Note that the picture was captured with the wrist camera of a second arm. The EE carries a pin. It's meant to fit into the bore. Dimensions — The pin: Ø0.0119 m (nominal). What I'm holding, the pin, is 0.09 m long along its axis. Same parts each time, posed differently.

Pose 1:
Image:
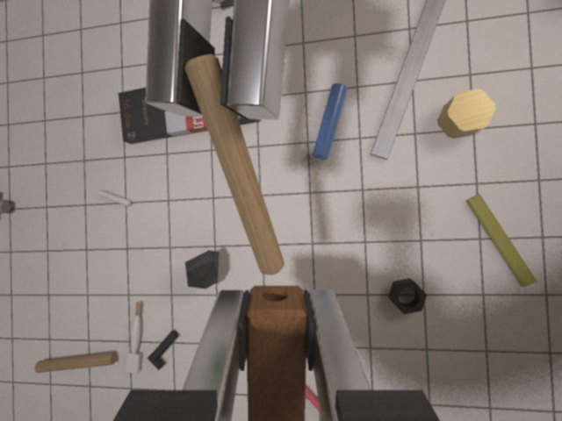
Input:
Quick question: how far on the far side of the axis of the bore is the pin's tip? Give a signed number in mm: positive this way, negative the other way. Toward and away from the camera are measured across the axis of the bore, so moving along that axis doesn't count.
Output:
2.0
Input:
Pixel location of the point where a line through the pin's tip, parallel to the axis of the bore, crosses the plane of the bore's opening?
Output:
(273, 293)
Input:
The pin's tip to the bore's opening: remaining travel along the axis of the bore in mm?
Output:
12.0 mm

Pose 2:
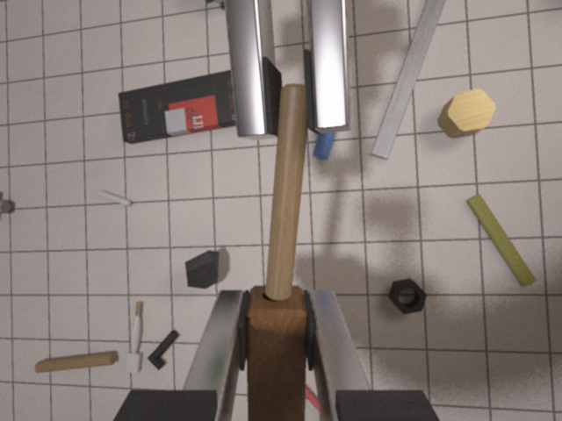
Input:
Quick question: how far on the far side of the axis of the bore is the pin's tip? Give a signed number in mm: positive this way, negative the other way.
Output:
-1.8
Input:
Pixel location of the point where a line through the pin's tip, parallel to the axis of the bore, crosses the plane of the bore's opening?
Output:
(278, 297)
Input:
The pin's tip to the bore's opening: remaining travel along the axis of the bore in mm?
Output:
0.5 mm

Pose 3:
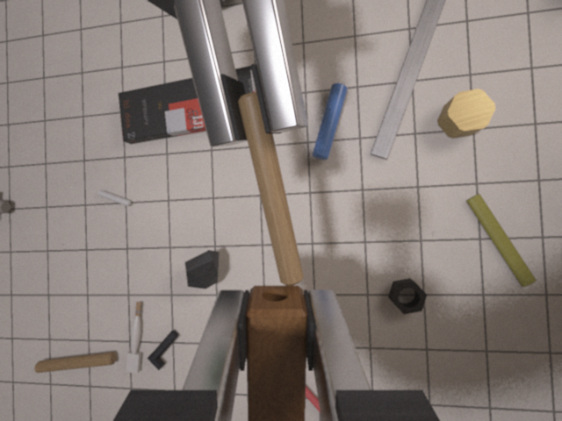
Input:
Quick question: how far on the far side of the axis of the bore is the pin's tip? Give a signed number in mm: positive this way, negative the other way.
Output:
11.2
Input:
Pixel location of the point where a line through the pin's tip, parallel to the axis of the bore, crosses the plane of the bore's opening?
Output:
(292, 284)
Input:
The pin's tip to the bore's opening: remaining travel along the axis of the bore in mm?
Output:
1.7 mm

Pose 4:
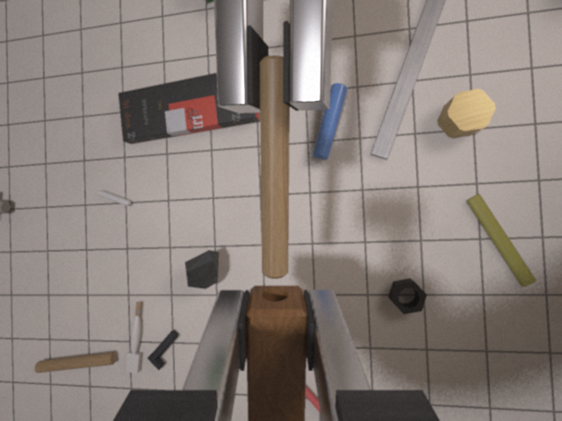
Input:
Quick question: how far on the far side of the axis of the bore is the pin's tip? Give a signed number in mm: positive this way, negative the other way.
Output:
-1.8
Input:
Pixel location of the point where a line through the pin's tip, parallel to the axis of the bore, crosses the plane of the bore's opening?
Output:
(275, 297)
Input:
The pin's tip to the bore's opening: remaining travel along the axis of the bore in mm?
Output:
10.7 mm

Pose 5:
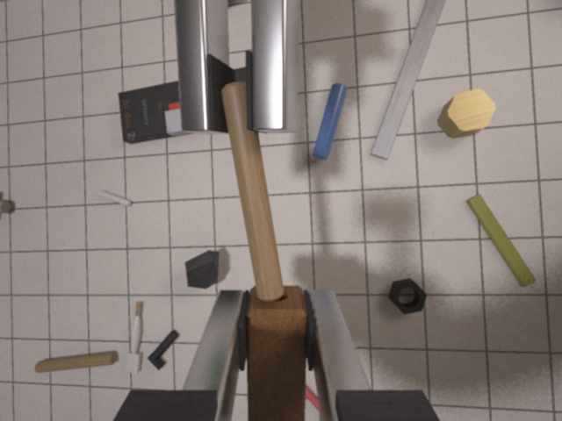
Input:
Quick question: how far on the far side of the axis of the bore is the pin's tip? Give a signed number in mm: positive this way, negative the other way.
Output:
-5.9
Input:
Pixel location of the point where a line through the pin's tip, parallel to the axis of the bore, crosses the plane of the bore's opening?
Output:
(271, 301)
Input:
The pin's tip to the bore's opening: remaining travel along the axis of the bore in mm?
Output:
2.2 mm

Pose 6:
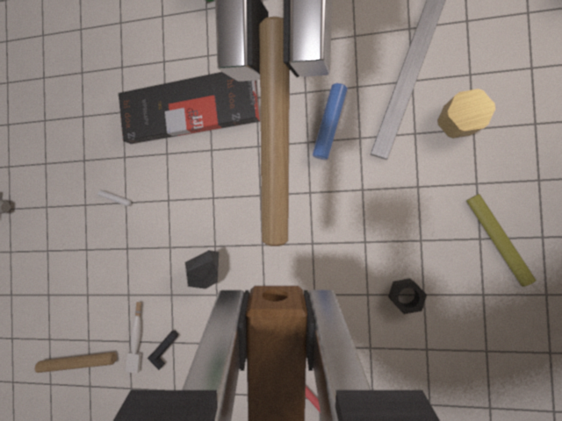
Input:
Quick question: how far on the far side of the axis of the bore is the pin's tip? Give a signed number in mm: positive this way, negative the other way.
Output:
0.0
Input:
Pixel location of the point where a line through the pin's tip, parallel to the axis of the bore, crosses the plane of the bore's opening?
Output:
(275, 295)
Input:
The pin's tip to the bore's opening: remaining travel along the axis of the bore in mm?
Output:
24.8 mm

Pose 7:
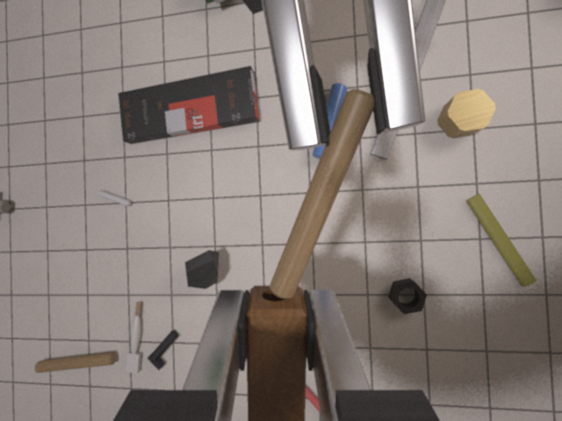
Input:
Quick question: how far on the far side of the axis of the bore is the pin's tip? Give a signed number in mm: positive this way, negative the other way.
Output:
-2.1
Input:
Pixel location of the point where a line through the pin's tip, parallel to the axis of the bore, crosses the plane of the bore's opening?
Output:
(280, 297)
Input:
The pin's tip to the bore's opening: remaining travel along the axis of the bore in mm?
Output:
2.3 mm
